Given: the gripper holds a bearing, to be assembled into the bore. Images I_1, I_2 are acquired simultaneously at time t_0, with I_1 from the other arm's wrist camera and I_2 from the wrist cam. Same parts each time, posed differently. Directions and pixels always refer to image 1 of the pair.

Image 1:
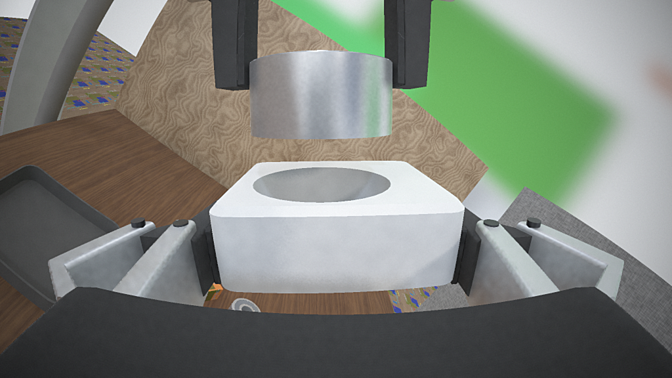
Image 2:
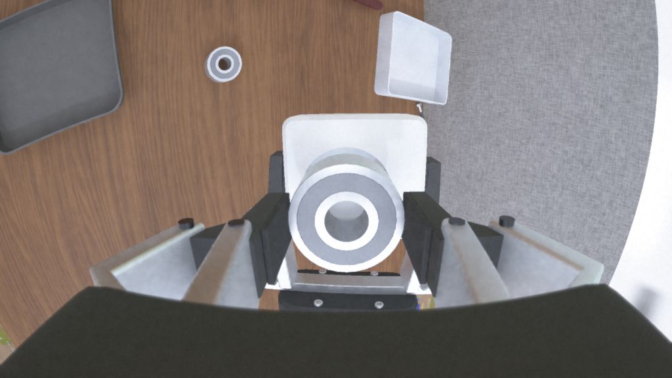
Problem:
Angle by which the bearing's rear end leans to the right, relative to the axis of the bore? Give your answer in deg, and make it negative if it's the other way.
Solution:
0
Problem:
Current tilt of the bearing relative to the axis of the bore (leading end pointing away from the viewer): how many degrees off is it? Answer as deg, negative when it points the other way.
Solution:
0
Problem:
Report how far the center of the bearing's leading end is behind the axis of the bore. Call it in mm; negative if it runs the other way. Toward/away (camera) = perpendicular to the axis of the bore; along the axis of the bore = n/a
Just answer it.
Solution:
0.0
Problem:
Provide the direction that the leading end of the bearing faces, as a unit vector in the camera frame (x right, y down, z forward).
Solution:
[0.00, 0.96, 0.27]

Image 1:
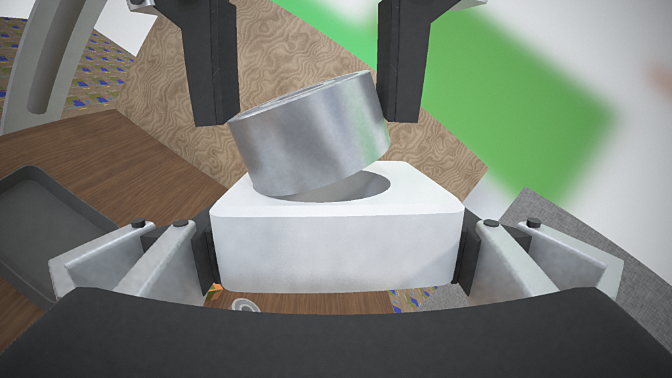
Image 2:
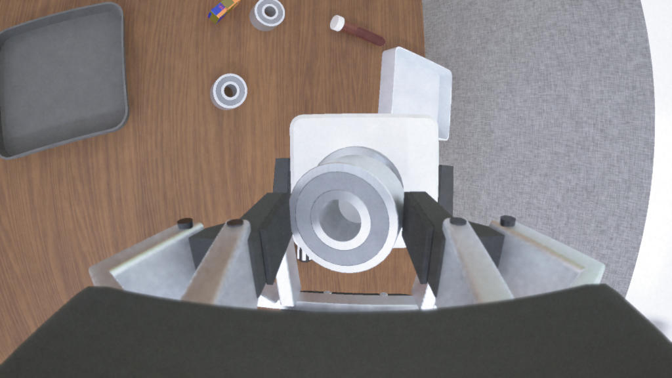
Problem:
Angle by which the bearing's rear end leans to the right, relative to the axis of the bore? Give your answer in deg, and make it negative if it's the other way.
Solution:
-19
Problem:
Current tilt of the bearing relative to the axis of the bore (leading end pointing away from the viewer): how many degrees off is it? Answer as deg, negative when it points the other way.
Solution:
7
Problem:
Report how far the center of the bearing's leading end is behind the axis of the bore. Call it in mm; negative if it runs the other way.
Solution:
-3.3
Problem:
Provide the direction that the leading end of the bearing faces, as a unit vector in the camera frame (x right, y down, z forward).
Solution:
[0.31, 0.87, 0.38]

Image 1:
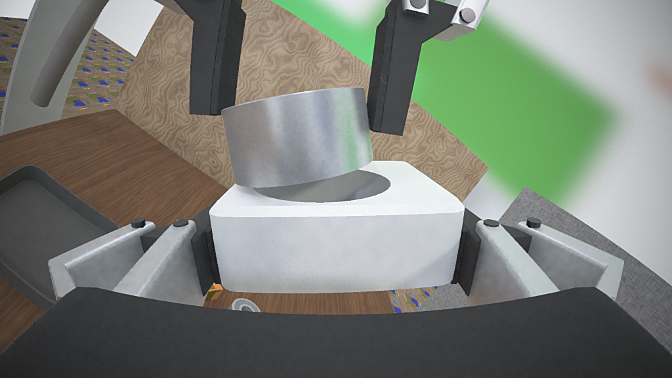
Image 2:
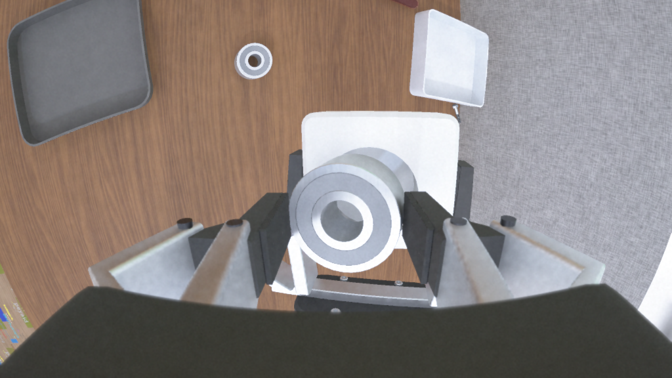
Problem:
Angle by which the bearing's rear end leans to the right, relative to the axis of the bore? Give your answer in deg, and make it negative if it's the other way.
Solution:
-8
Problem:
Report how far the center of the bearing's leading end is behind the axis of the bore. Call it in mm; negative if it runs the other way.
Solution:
-1.6
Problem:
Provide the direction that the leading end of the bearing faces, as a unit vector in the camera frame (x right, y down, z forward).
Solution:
[0.14, 0.95, 0.27]

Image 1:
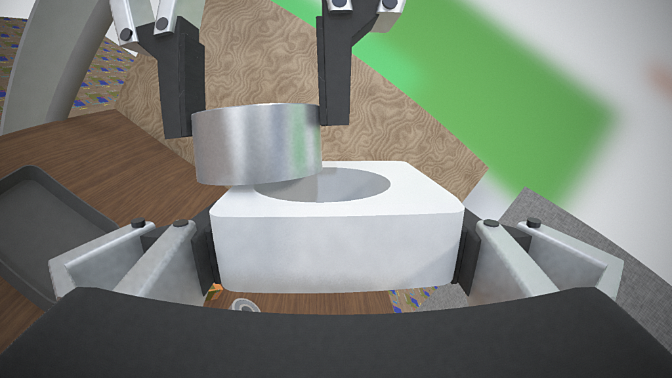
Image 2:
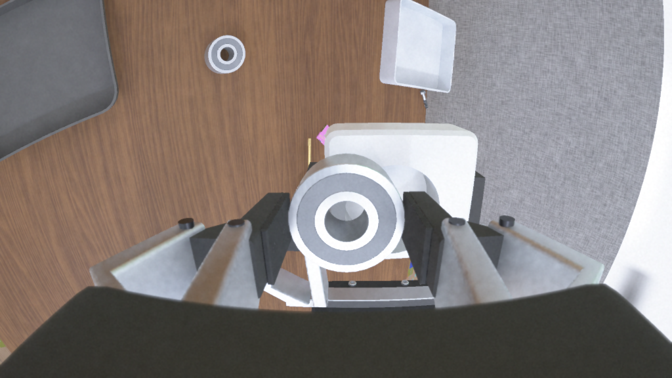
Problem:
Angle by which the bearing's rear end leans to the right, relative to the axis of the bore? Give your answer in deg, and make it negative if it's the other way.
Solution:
-2
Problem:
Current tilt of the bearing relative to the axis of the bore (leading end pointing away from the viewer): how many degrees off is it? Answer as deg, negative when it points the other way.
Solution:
-4
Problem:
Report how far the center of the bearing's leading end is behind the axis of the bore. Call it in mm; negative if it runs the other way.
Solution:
7.9
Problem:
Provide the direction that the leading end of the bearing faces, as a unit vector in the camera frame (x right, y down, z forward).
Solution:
[0.04, 0.98, 0.21]

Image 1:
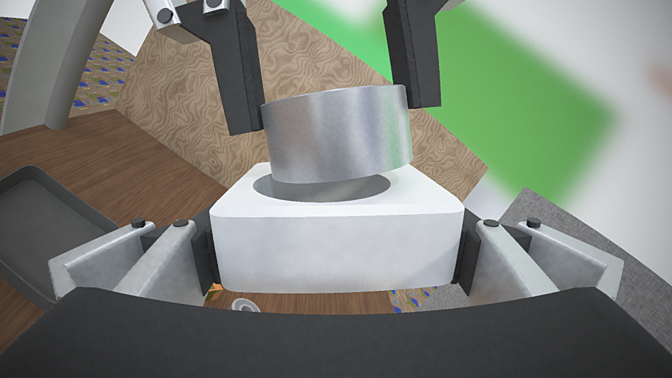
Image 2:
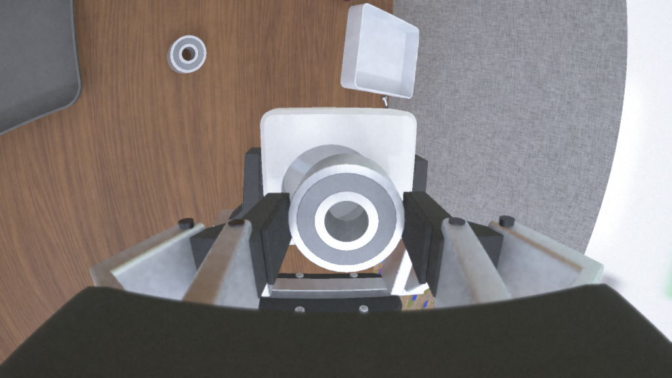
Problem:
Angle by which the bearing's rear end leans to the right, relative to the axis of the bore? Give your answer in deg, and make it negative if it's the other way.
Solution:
-8
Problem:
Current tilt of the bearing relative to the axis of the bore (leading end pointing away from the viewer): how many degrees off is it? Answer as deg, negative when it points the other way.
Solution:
-1
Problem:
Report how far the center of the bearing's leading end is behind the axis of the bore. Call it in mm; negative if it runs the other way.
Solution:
-2.3
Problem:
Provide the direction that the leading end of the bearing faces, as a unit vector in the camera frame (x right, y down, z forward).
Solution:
[0.14, 0.96, 0.25]
